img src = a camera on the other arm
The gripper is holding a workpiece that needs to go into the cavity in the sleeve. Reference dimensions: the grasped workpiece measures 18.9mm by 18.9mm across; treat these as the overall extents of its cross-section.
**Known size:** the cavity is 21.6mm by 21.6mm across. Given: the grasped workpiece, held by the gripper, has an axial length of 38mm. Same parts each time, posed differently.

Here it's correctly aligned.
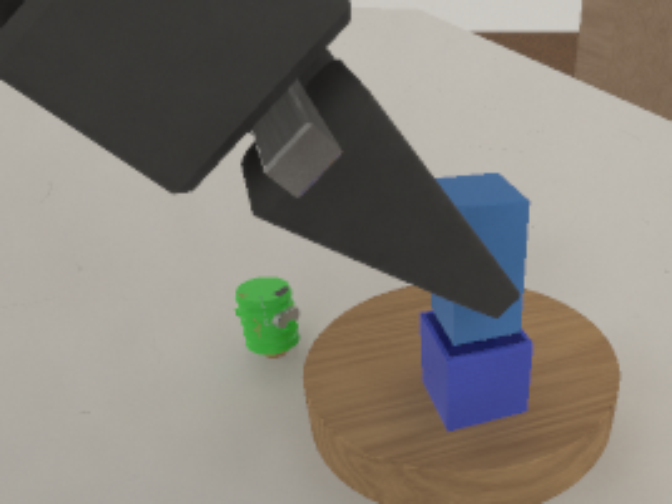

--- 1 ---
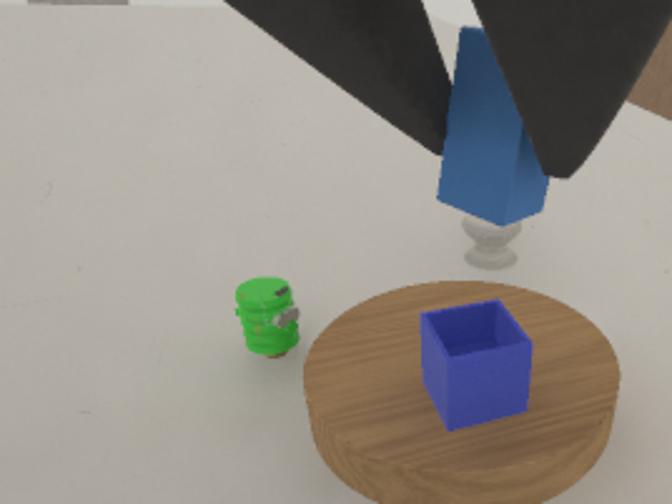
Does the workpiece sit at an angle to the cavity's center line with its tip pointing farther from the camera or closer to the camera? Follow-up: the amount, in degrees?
Closer, 4°
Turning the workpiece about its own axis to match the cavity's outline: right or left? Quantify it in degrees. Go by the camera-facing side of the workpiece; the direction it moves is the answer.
Left, 34°
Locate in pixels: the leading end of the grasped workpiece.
(490, 207)
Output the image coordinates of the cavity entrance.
(475, 327)

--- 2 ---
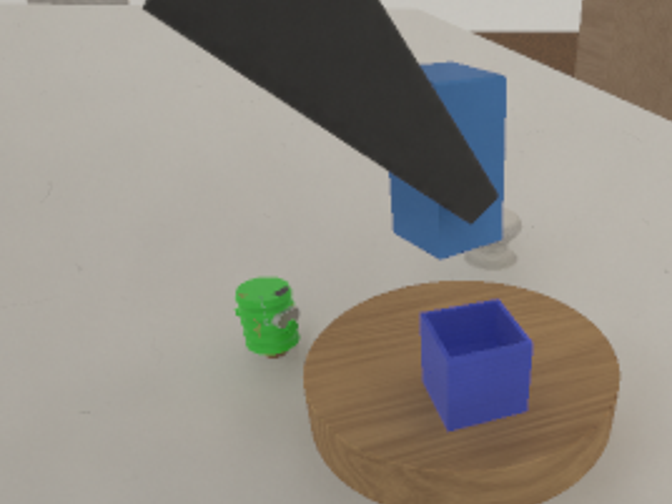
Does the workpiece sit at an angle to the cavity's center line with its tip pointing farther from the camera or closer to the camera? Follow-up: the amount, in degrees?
Closer, 2°
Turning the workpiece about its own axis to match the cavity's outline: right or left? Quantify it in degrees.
Left, 19°
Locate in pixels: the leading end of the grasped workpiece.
(447, 238)
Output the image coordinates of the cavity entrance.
(475, 327)

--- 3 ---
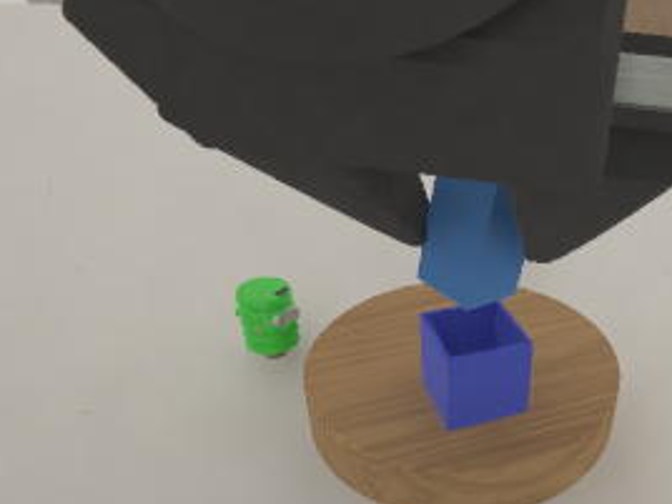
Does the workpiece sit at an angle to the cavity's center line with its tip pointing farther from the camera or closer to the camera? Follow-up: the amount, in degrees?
Closer, 4°
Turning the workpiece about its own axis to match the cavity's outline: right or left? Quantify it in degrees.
Left, 26°
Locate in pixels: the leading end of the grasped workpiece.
(466, 288)
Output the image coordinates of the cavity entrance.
(475, 327)

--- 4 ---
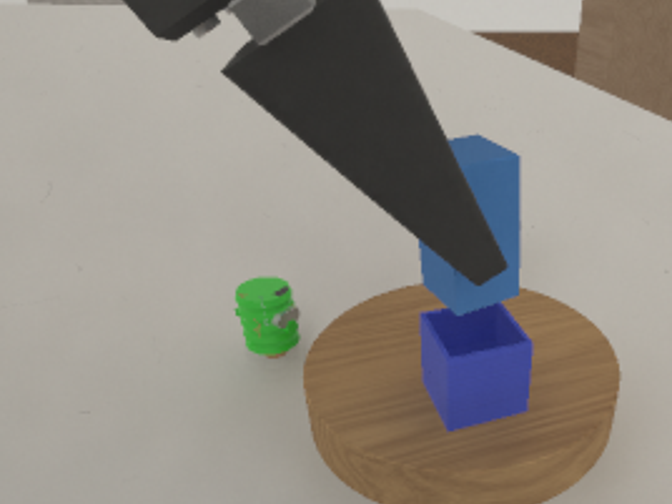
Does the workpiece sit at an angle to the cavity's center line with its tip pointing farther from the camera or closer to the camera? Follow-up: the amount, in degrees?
0°
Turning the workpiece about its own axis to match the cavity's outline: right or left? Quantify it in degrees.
Left, 10°
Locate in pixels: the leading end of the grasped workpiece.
(470, 291)
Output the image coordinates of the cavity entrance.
(475, 327)
